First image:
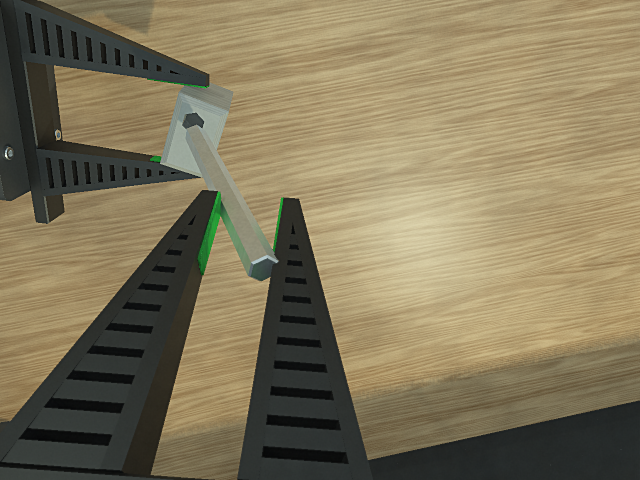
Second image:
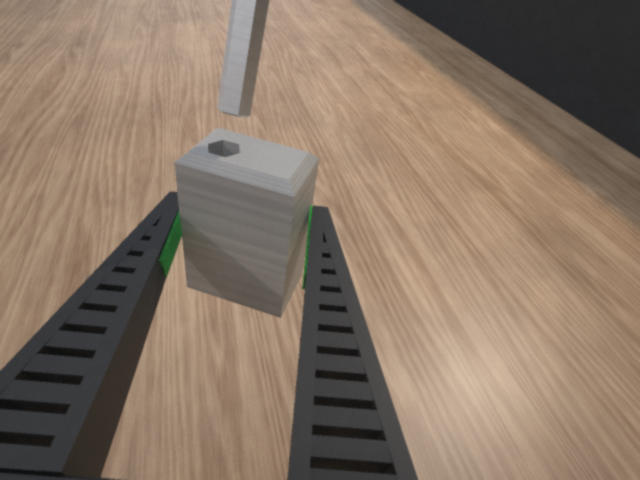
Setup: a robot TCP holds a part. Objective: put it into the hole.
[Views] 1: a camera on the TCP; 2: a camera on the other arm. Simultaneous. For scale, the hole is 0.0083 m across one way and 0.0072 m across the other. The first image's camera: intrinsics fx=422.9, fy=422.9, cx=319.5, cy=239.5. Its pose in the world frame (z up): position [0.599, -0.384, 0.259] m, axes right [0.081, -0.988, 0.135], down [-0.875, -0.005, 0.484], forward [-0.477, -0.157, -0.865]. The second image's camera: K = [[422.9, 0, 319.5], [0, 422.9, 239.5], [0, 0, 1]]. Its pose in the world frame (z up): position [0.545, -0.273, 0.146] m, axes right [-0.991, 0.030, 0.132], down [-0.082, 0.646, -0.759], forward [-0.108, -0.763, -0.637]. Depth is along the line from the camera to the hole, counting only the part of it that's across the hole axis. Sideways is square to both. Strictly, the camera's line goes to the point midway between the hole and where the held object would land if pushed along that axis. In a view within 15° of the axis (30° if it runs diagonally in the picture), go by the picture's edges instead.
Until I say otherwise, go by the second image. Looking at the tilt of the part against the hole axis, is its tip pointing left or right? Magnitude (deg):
9° left
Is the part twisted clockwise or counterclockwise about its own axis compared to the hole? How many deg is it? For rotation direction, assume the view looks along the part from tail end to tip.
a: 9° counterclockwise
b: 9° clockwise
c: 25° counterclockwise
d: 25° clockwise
a
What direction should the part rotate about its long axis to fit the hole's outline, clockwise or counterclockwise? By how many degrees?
9° clockwise
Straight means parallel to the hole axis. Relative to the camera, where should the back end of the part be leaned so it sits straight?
Toward the camera
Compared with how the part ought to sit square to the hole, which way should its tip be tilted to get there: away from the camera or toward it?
Away from the camera
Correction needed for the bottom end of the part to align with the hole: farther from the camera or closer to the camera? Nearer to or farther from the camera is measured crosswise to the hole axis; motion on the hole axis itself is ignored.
Closer
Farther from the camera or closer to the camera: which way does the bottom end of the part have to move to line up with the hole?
Closer
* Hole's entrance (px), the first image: (193, 123)
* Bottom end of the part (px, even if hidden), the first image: (195, 134)
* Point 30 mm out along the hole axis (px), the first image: (180, 147)
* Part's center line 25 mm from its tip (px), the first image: (210, 164)
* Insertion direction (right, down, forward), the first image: [-0.13, -0.48, 0.86]
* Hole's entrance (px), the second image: (224, 148)
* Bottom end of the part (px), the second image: (233, 113)
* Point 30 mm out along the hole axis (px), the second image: (222, 4)
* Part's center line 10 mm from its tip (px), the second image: (240, 66)
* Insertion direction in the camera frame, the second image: [-0.13, 0.76, 0.64]
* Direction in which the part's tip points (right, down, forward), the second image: [-0.23, 0.90, 0.37]
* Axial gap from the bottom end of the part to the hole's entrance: 0.0080 m
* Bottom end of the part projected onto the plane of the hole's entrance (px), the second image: (233, 145)
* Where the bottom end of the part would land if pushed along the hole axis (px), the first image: (197, 128)
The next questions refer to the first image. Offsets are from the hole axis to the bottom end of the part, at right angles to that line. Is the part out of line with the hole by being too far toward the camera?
No
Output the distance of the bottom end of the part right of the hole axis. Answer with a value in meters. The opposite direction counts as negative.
+0.0023
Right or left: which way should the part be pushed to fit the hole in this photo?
It should be pushed to the left.
